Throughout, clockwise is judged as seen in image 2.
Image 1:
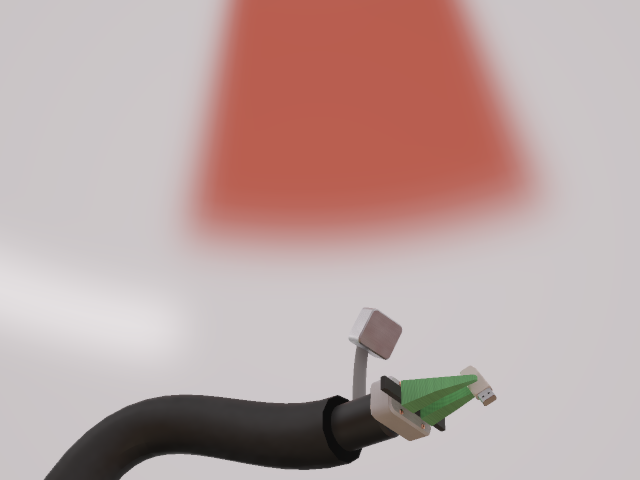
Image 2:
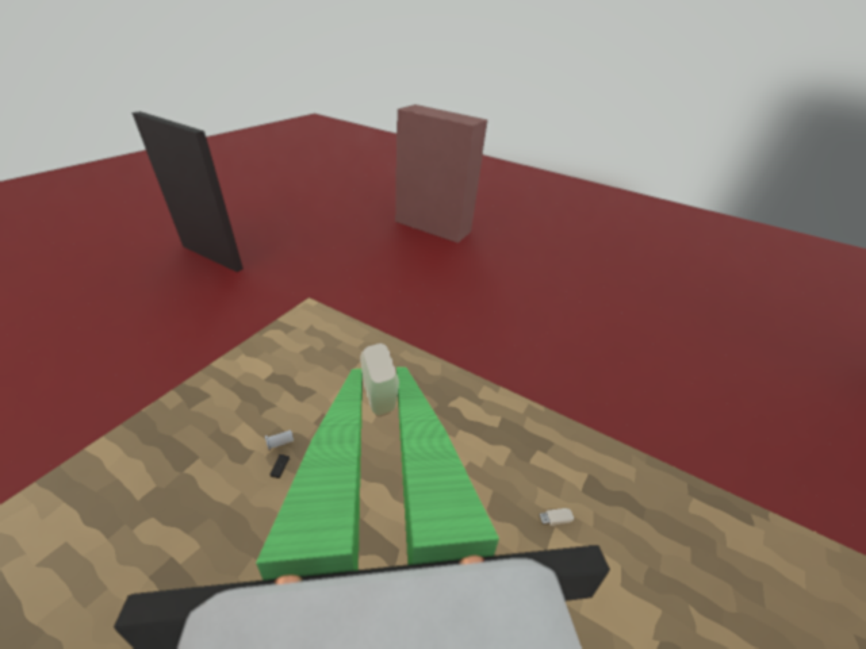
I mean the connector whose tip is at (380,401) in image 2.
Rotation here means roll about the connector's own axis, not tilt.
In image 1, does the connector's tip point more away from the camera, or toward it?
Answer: Toward
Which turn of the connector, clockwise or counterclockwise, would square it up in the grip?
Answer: Clockwise
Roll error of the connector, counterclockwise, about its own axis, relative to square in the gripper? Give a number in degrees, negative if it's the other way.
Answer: 16
